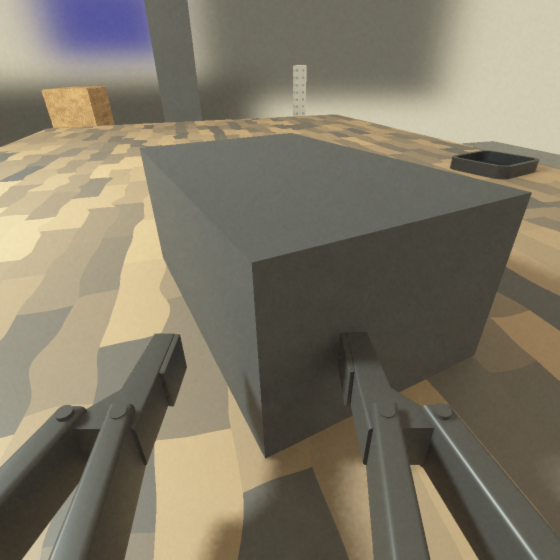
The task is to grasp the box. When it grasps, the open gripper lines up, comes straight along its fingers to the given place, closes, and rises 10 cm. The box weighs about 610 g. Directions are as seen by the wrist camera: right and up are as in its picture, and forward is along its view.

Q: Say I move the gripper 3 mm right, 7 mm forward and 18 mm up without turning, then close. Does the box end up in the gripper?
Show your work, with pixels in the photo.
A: Open fingertips: (197, 301) and (344, 299)
Their height above the table: 57 mm
Way in: a finger hits the box at (352, 302).
Answer: No
